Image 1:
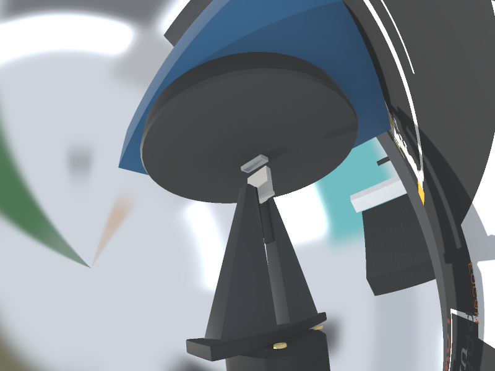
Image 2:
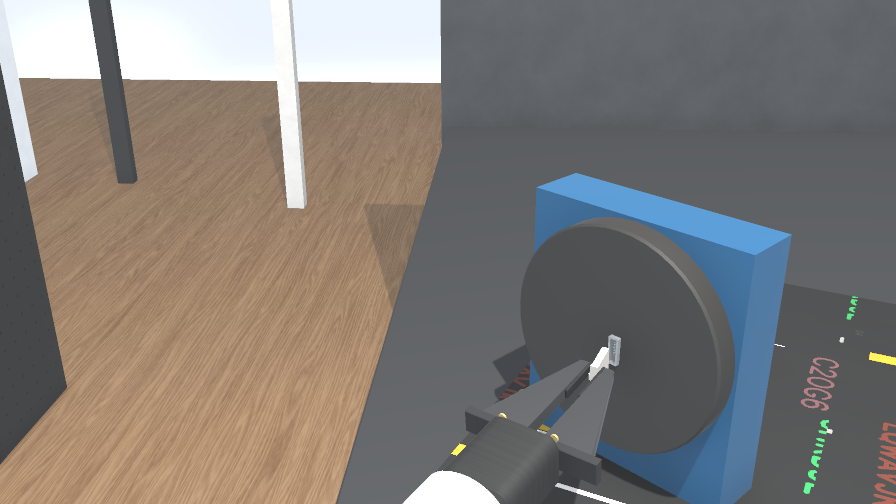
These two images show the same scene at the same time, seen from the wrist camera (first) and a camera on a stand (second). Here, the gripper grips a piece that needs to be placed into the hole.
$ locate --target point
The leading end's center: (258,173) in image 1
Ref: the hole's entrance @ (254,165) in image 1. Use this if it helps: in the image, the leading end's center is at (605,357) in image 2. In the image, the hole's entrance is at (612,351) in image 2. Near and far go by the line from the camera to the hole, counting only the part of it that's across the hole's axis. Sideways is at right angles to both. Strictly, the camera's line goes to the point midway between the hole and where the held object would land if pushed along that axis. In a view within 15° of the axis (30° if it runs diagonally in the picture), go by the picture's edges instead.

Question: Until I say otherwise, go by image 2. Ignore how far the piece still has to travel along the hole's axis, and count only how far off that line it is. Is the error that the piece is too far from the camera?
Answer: Yes
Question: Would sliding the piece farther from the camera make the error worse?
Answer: Yes
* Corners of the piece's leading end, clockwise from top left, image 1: (247,178), (265,164), (270,168), (251,181)
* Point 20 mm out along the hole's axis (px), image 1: (259,192)
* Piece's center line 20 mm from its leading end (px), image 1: (260,196)
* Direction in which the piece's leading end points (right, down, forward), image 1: [-0.01, -0.74, 0.68]
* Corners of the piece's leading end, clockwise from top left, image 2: (602,346), (609,348), (608,368), (602,367)
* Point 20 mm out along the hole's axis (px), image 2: (593,362)
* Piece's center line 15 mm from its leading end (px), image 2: (598,371)
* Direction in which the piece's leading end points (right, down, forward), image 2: [0.46, -0.48, 0.75]
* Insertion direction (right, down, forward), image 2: [0.72, -0.28, 0.64]
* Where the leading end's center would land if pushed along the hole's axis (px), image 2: (612,354)
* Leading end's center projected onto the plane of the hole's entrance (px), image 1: (257,164)
